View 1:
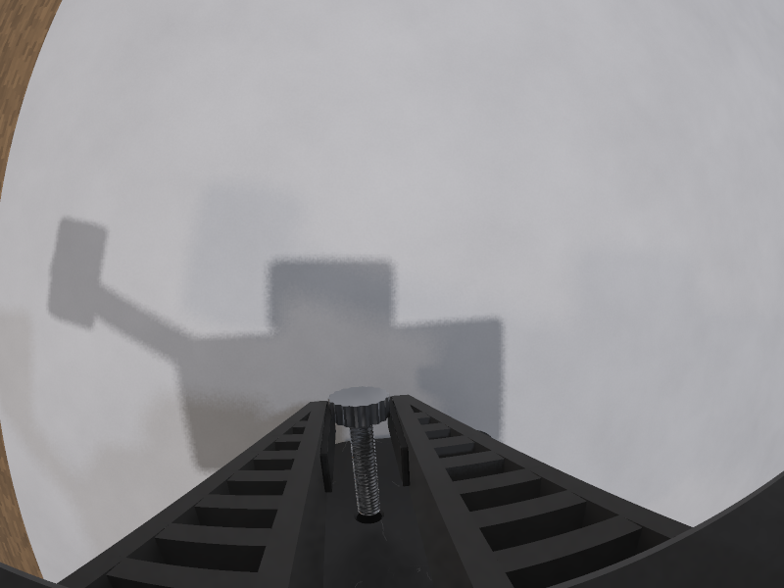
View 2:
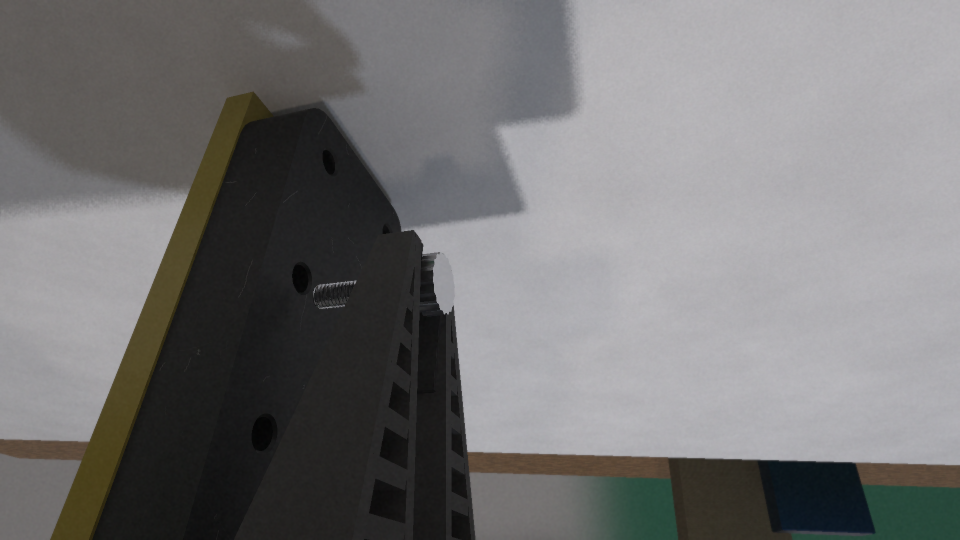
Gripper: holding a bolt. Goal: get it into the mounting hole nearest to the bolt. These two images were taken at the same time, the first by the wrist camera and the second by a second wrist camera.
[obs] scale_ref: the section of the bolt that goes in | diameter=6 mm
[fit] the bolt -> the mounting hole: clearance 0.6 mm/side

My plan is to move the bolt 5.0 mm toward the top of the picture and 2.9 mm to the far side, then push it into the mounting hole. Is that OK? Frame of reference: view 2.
Yes. It's already straight, so go ahead.
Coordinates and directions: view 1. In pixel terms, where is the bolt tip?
[369, 510]
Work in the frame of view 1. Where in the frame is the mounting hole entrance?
[369, 514]
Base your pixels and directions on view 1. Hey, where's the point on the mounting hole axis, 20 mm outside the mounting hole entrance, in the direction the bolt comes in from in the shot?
[363, 454]
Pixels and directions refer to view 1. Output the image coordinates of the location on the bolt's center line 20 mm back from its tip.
[362, 444]
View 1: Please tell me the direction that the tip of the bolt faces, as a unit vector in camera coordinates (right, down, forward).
[0.06, 1.00, 0.08]
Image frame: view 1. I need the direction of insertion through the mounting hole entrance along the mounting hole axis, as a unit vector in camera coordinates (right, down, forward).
[0.06, 1.00, 0.08]
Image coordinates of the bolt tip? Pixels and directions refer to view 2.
[318, 296]
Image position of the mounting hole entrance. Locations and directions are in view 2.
[302, 278]
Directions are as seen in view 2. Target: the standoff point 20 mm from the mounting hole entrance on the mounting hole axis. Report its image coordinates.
[374, 269]
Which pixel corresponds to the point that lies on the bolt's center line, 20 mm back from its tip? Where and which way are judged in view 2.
[393, 288]
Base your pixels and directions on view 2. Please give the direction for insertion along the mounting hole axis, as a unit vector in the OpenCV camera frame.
[-0.96, 0.11, 0.27]
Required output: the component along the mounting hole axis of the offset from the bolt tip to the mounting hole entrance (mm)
5.9
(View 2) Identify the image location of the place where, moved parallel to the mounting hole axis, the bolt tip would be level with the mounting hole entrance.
[297, 299]
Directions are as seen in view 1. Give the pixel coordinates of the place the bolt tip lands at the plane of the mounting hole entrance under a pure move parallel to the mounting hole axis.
[370, 527]
